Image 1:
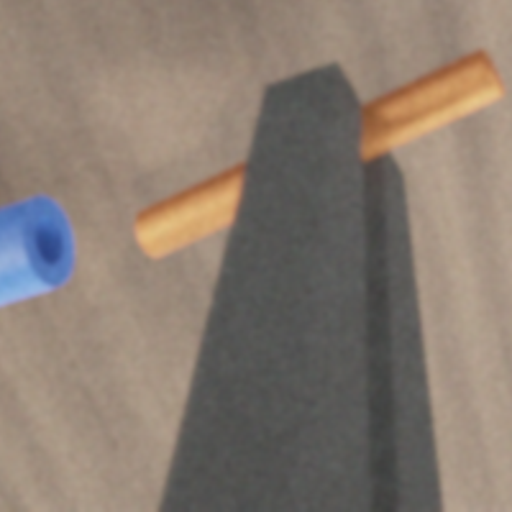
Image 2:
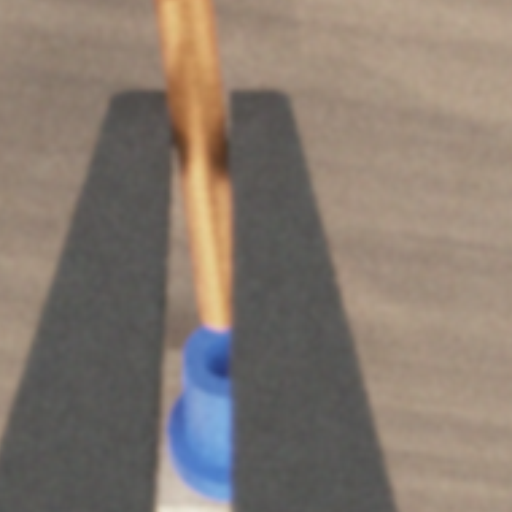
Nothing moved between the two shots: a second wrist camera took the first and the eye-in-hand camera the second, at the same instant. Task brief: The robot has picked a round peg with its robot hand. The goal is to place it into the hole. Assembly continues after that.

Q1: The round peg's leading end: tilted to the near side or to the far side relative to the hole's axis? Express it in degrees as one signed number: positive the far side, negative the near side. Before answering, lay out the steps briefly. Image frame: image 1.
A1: If it were straight, the round peg would be seen about 62° from end-on
It's seen about 63° from end-on
Its tail end leans 63 - 62 = 1° to the far side, so its leading end points to the near side
Answer: -1
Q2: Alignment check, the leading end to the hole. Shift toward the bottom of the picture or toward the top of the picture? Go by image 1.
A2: Up
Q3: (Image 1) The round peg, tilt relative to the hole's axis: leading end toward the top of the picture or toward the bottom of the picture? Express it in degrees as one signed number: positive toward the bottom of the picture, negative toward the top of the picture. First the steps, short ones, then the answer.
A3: Leading end at (147, 234)
30 mm back along its center line: (421, 105)
If it were straight, that would be at (436, 144)
The difference has a component of 41.9 px toward the top of the picture
At about 11.2 px/mm, that's 41.9 / 11.2 = 3.7 mm
Its tail end leans asin(3.7 / 30) = 7° that way, so its leading end points toward the bottom of the picture
Answer: 7
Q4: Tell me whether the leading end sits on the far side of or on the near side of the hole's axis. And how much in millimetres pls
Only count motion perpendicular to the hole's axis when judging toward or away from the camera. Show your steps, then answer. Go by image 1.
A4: Image 1: leading end at (147, 234), hole at (48, 240)
Image 2: leading end at (223, 310), hole at (226, 358)
Let g be the gap along the axis, d the offset away from image 1's camera, and s the offset downward in image 1
s ≈ 2.3 mm
In image 1 it looks 8.9 mm out along the axis: 0.85 g + 0.53 d - 0.01 s = 8.9
In image 2 it looks -0.2 mm across the axis (right is positive): 0.69 d + 0.73 s = -0.2
Solving: g = 12.2 mm, d = -2.7 mm
Answer: Near side, 2.7 mm
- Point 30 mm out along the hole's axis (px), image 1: (316, 155)
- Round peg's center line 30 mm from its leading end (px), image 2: (190, 56)
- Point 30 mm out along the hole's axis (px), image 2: (224, 150)
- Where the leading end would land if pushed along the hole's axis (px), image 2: (224, 388)
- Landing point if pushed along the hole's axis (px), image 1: (39, 268)
